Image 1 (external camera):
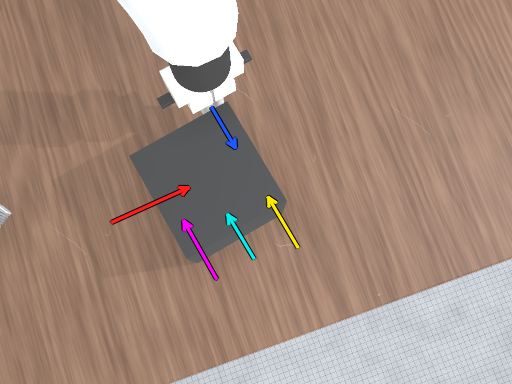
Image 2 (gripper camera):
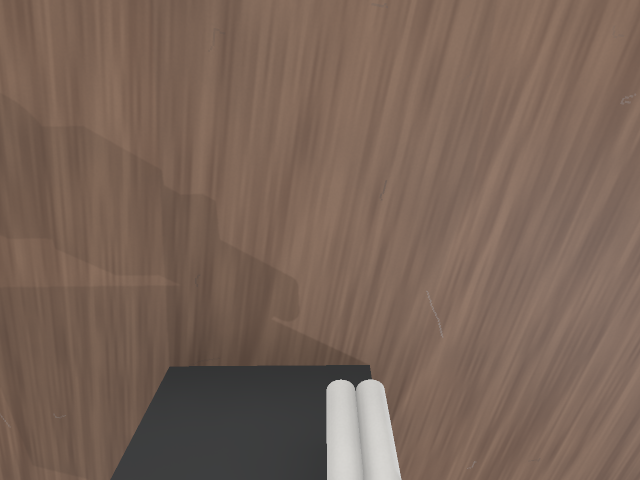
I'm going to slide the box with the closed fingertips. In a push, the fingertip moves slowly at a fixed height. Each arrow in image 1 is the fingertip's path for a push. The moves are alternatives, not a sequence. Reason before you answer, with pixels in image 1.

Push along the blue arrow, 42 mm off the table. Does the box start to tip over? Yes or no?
Center of mass: [211, 187]
Path: [211, 107] to [235, 147]
The push is 42 mm up, and the edge of the base is 60 mm past the center of mass.
Tipping takes table friction over about 1.4, and most tables have less.
Answer: No

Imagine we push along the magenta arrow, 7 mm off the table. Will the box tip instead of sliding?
Center of mass: [211, 187]
Path: [216, 278] to [183, 221]
The push is 7 mm up, and the edge of the base is 60 mm past the center of mass.
Tipping takes table friction over about 8.6, and most tables have less.
Answer: No.
